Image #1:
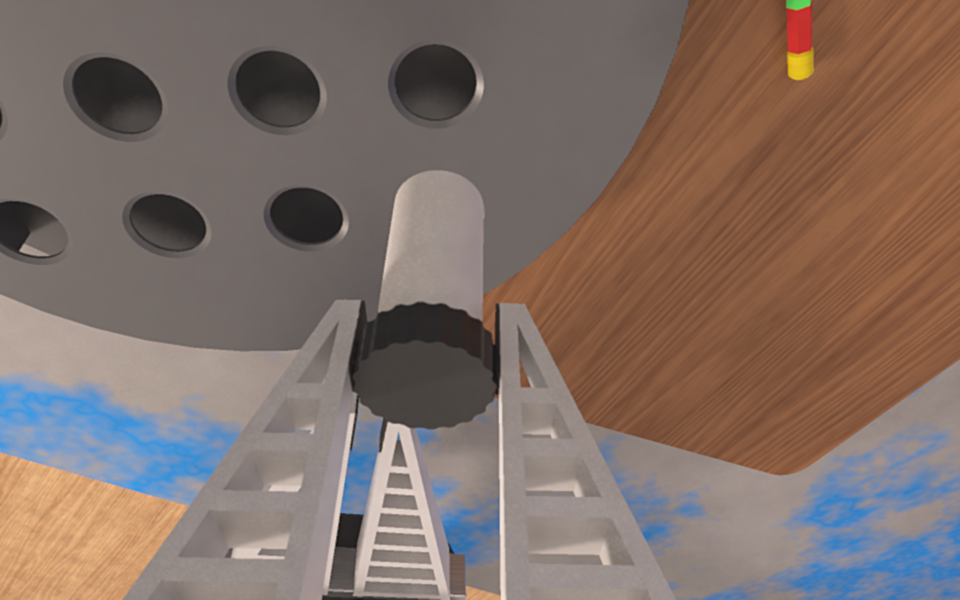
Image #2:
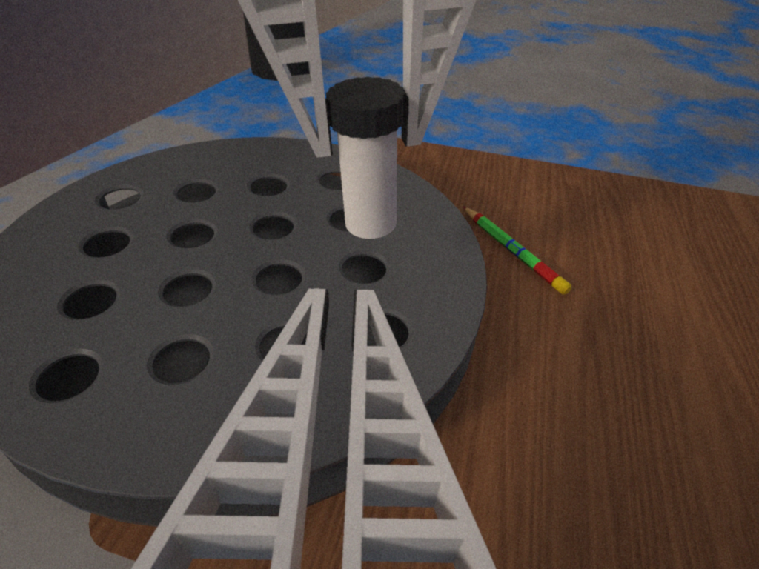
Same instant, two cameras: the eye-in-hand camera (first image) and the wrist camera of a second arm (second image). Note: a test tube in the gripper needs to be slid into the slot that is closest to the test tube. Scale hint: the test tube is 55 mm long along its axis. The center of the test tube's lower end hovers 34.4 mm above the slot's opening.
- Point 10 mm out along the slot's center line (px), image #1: [436, 105]
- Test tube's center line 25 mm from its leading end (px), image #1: [433, 276]
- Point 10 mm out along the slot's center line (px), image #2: [364, 250]
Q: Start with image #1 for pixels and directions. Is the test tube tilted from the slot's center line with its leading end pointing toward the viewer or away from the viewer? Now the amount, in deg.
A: Toward, 1°
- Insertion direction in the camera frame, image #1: [-0.06, -0.69, 0.72]
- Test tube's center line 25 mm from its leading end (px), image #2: [368, 171]
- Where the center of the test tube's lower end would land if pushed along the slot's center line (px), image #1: [436, 130]
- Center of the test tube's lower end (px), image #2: [371, 224]
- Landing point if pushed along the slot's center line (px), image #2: [368, 284]
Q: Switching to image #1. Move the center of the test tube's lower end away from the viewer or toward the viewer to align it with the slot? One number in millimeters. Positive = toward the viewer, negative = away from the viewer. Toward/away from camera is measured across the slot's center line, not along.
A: 12.9
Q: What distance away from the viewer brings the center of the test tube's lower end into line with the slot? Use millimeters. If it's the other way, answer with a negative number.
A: -12.9
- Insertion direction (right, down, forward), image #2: [-0.04, 0.72, 0.69]
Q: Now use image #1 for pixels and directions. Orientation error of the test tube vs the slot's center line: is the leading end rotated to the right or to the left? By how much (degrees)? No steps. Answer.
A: Right, 4°
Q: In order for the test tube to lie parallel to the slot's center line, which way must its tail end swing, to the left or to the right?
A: Right
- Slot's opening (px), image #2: [364, 266]
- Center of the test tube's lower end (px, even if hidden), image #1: [439, 204]
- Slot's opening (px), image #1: [436, 86]
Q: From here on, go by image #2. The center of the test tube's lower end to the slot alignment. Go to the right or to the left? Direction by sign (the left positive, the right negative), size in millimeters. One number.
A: 2.4
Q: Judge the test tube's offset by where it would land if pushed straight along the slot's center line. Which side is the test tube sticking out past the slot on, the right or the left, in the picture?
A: right
